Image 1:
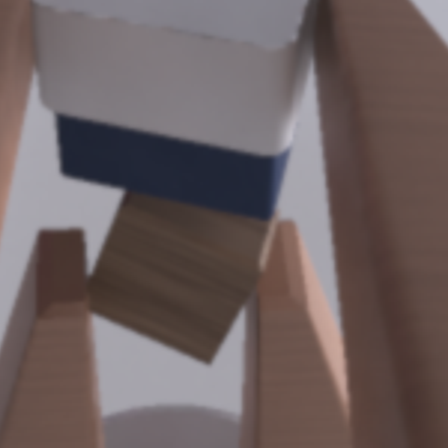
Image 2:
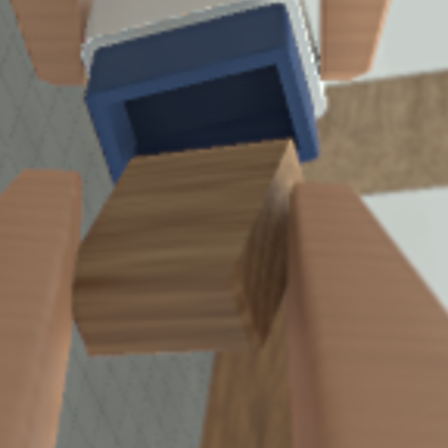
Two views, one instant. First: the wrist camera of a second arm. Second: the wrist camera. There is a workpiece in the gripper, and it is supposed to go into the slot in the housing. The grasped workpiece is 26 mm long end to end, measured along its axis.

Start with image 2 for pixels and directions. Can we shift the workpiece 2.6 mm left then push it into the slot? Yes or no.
No. Tilt the workpiece's back end 15.3 degrees right and 4.5 degrees to the near side, pivoting on its leading end. Then make that move, and push it straight in.

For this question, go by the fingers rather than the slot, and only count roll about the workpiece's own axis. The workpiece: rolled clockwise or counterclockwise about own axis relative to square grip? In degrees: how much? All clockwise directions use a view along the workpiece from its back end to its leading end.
20.2 degrees counterclockwise

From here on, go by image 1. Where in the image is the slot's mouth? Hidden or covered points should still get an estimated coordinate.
(179, 148)

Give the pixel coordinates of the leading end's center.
(201, 207)

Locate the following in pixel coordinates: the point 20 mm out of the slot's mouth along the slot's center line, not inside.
(181, 250)

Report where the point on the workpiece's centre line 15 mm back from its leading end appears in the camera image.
(171, 268)

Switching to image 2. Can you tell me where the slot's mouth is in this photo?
(201, 127)

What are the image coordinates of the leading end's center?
(223, 181)

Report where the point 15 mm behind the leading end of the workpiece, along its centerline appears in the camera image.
(186, 257)

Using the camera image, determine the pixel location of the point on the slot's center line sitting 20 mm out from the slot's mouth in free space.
(200, 211)

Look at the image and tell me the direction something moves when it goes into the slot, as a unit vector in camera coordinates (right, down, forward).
[0.11, -0.44, 0.89]

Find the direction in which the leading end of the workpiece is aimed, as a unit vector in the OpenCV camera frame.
[0.37, -0.49, 0.79]

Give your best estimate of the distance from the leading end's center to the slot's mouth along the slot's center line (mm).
12.0

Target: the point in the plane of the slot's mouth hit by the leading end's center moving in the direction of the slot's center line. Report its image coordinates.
(223, 132)

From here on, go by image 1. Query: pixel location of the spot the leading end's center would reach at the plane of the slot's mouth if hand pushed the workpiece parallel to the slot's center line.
(201, 143)

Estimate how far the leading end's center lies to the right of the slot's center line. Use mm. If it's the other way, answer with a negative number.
+2.6

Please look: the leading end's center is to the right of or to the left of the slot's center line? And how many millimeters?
2.6 mm right
